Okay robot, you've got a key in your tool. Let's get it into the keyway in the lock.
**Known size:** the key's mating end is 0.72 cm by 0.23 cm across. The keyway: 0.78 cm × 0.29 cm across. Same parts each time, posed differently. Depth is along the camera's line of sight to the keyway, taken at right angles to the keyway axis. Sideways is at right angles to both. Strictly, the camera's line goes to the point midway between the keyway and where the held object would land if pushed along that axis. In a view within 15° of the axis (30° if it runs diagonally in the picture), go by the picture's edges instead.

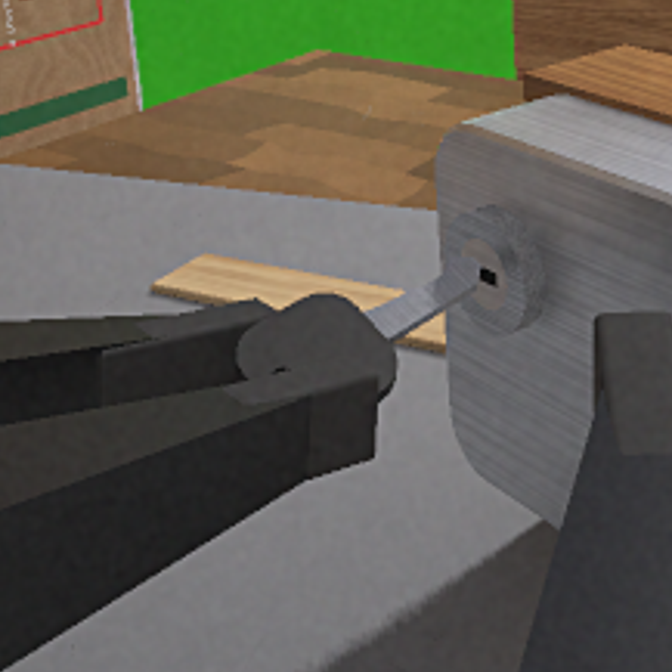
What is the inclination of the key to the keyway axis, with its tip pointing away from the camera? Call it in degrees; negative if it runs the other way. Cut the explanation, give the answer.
-4

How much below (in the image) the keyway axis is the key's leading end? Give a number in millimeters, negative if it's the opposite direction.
-1.9
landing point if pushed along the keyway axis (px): (490, 260)
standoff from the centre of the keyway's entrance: 3.0 mm

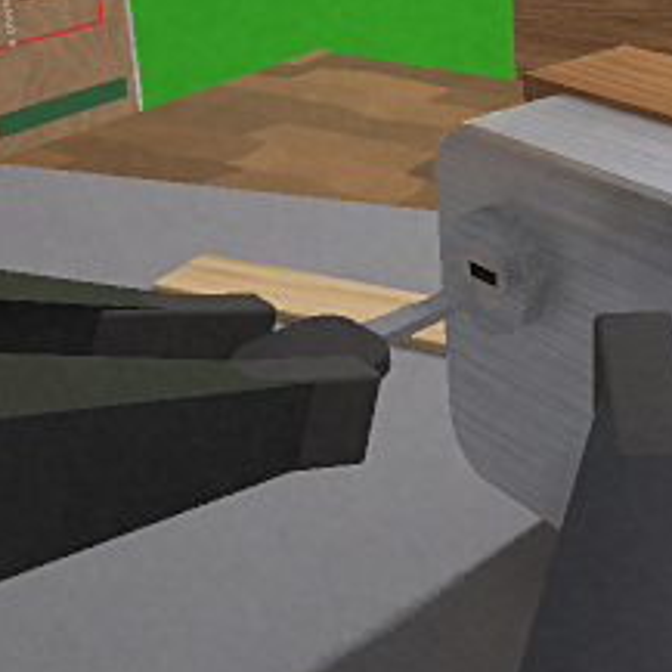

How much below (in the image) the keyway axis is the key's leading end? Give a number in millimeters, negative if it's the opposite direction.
1.5
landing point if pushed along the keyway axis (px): (487, 281)
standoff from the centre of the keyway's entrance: 3.0 mm

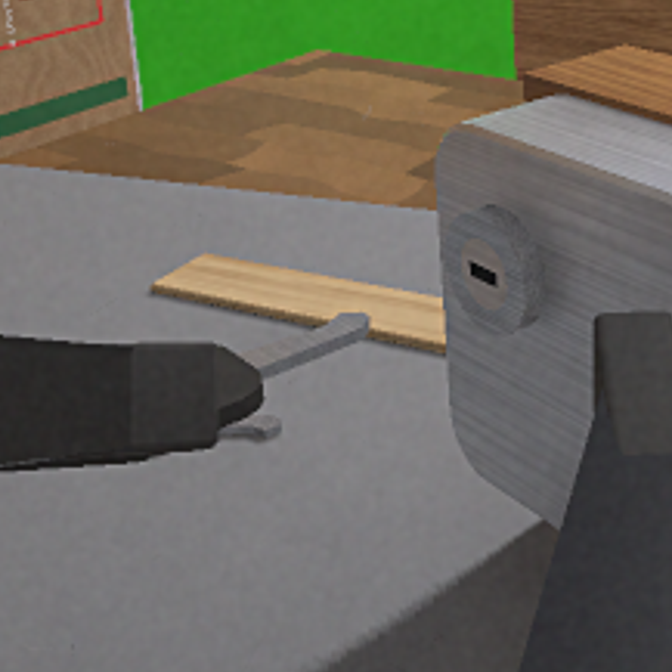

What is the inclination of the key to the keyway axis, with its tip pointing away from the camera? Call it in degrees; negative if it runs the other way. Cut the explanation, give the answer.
0

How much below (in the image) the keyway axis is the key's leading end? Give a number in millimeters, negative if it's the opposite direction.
0.0
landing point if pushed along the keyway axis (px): (483, 274)
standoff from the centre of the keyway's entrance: 24.8 mm

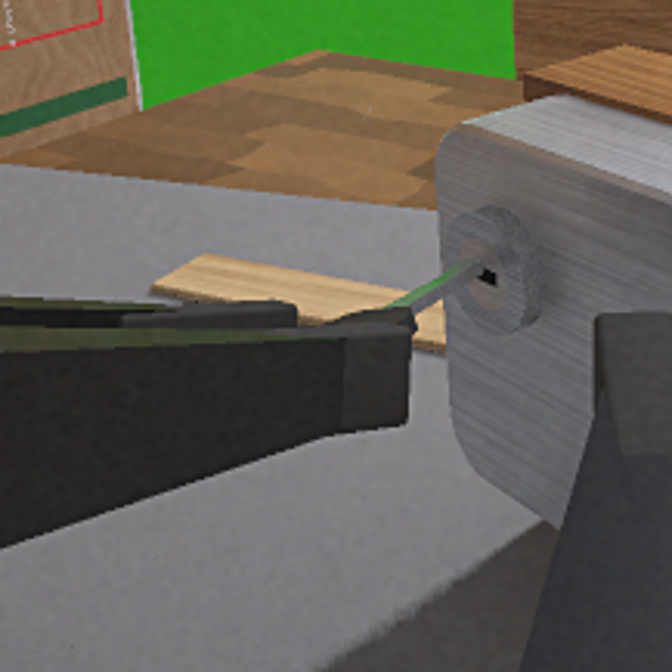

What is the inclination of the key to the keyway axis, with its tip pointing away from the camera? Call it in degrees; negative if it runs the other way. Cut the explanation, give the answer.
8

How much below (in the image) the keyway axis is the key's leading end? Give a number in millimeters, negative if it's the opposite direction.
-2.3
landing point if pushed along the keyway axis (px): (482, 261)
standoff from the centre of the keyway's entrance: 0.9 mm

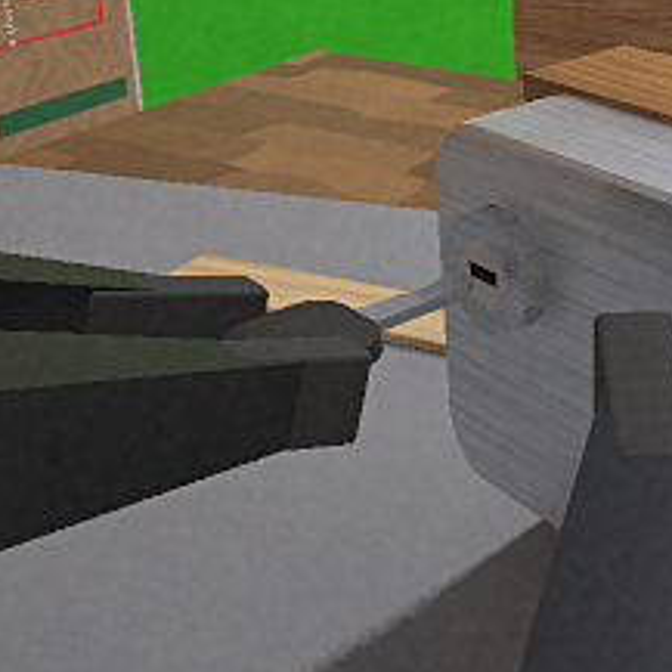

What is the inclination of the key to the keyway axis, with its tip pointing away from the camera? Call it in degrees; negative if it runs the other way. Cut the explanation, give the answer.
0

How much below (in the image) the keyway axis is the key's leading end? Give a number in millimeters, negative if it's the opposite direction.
0.0
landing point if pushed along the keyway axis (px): (483, 274)
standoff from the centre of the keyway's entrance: 3.2 mm

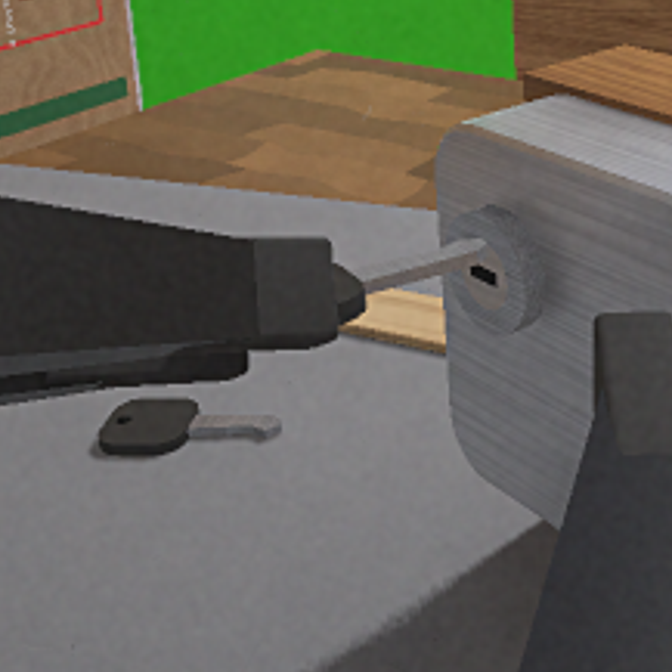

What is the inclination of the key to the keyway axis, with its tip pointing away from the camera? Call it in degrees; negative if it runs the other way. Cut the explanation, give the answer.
-11

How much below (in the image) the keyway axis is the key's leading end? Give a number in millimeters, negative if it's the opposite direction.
-4.2
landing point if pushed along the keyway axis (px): (537, 227)
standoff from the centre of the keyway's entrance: 11.2 mm

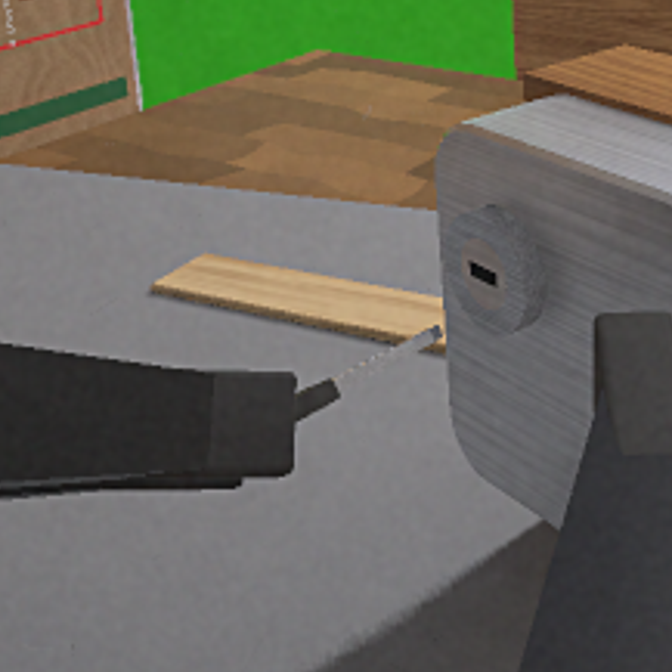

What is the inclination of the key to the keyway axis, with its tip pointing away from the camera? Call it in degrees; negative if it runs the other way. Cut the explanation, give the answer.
-5

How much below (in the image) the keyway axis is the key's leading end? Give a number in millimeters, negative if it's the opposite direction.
6.2
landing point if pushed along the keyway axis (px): (494, 308)
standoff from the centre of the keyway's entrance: 12.3 mm

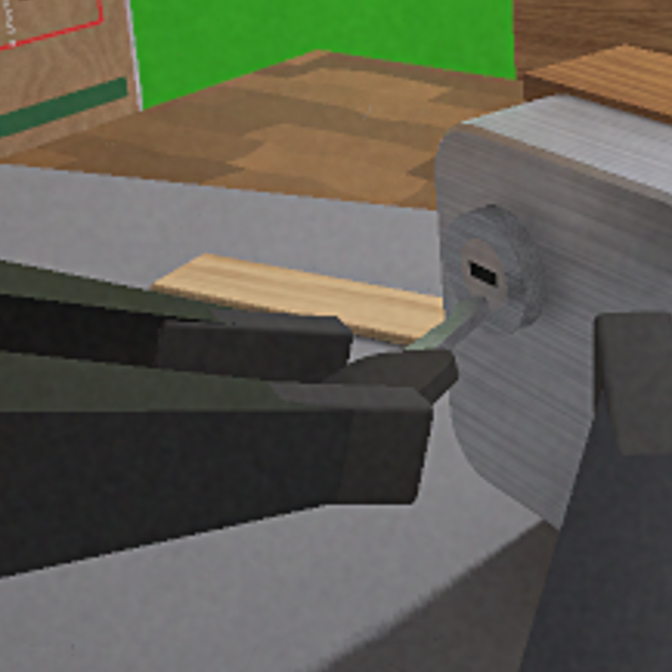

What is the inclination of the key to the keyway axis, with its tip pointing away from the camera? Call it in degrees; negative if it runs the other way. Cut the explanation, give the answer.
21

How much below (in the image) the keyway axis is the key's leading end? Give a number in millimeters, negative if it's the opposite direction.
4.3
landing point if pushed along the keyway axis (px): (493, 296)
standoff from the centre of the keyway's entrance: 2.9 mm
